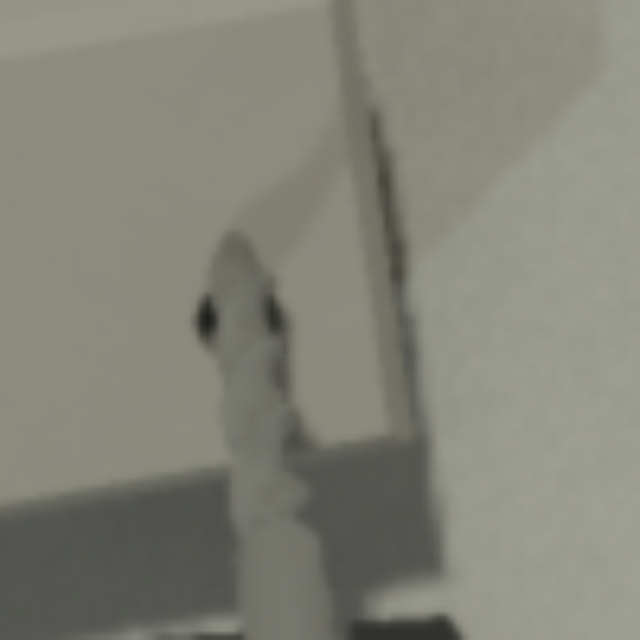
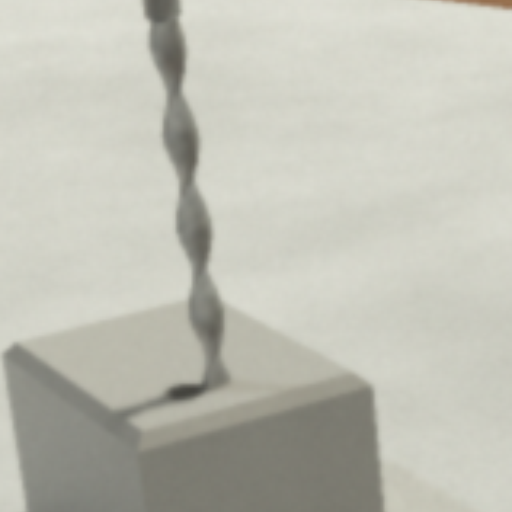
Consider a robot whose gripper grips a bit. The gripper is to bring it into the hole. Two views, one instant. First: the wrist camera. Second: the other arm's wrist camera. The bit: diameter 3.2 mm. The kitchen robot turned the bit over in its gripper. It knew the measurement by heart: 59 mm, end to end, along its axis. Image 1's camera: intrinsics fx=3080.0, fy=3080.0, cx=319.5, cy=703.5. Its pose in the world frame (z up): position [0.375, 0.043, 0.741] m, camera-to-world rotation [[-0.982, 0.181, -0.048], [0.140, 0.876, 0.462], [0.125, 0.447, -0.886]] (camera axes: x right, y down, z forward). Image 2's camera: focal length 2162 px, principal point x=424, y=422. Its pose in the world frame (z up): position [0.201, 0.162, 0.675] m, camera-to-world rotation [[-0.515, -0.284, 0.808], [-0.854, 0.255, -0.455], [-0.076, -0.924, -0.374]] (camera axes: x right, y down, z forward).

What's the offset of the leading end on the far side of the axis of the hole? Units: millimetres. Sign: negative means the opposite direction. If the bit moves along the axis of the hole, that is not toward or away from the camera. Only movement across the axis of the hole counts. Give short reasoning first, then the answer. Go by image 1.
Image 1: leading end at x=241, y=261, hole at x=238, y=320
Image 2: leading end at x=216, y=383, hole at x=185, y=391
Let g be the gap along the axis, d the offset away from image 1's camera, and s the offset to the right in image 1
s ≈ 0.9 mm
In image 1 it looks -2.5 mm out along the axis: 0.35 g + 0.94 d - 0.01 s = -2.5
In image 2 it looks 0.4 mm out along the axis: 0.94 g - 0.18 d - 0.3 s = 0.4
Solving: g = 0.2 mm, d = -2.7 mm
Answer: -2.7
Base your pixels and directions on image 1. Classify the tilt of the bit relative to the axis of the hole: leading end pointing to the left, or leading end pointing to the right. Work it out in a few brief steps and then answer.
Leading end at x=241, y=261
30 mm back along its center line: x=274, y=527
If it were straight, that would be at x=325, y=522
The difference has a component of 50.0 px to the left
At about 27.27 px/mm, that's 50.0 / 27.27 = 1.8 mm
Its back end leans asin(1.8 / 30) = 3° that way, so its leading end points to the right
Answer: right
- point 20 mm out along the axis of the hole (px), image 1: x=290, y=488
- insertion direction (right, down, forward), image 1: [-0.13, -0.45, 0.89]
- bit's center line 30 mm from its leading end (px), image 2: x=168, y=48
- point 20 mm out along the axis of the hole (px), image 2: x=157, y=174
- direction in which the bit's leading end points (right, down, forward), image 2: [0.11, 0.94, 0.32]
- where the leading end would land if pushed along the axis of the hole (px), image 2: x=216, y=385
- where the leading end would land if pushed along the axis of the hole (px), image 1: x=240, y=259
